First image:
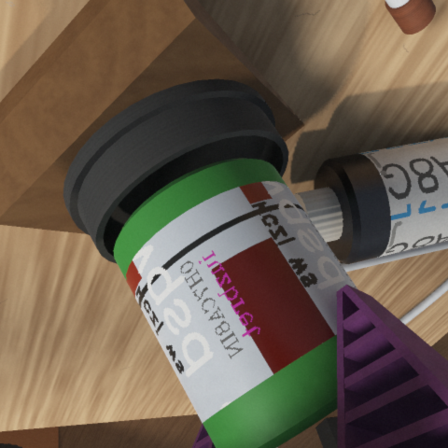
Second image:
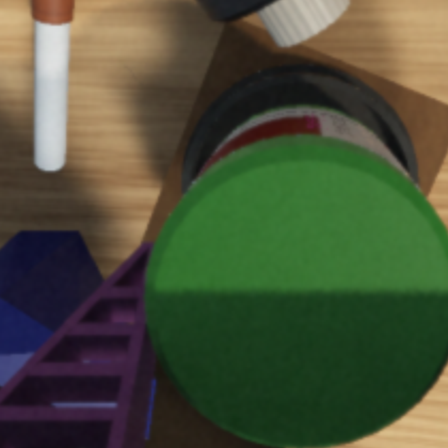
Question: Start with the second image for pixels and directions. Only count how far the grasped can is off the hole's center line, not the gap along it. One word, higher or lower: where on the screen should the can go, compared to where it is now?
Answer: higher
